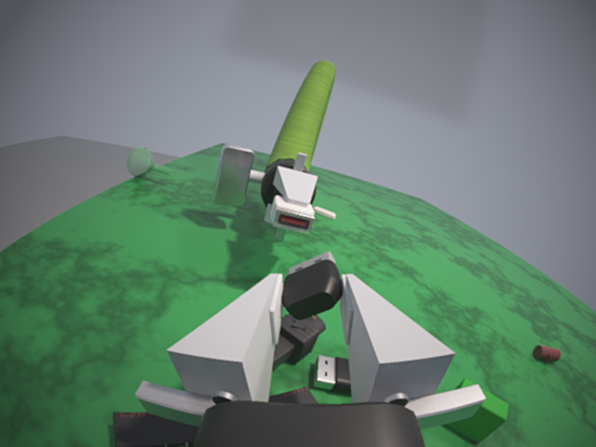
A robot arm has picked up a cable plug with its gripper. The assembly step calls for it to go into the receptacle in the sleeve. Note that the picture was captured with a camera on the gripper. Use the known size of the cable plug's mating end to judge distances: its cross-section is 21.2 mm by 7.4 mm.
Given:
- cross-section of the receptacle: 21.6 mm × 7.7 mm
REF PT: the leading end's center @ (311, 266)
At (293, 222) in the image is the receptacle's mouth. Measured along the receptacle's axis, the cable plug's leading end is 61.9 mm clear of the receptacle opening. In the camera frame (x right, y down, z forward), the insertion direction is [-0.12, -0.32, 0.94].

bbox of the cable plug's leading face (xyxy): [287, 250, 336, 280]
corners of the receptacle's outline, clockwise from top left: (279, 213), (310, 220), (307, 230), (276, 224)
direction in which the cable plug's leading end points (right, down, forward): [0.02, -0.32, 0.95]
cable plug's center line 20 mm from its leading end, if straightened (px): (318, 289)
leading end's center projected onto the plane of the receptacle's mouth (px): (299, 222)
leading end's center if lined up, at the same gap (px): (303, 265)
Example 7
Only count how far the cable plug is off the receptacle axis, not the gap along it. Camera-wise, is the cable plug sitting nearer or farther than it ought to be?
farther
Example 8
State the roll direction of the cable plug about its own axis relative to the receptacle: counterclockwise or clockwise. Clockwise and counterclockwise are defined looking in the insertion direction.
counterclockwise
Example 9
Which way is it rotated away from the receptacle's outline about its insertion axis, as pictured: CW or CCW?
CCW
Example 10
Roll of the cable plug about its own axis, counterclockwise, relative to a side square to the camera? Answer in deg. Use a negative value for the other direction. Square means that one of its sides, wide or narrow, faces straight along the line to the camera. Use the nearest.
27
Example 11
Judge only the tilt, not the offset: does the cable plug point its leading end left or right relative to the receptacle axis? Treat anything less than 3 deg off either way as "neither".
right
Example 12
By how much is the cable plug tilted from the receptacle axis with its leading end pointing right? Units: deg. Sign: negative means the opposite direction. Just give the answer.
8
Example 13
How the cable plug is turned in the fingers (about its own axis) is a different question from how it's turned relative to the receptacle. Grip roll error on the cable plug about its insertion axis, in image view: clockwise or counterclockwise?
counterclockwise
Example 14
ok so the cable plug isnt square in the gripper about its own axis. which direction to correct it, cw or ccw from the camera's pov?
cw
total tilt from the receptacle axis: 8 deg
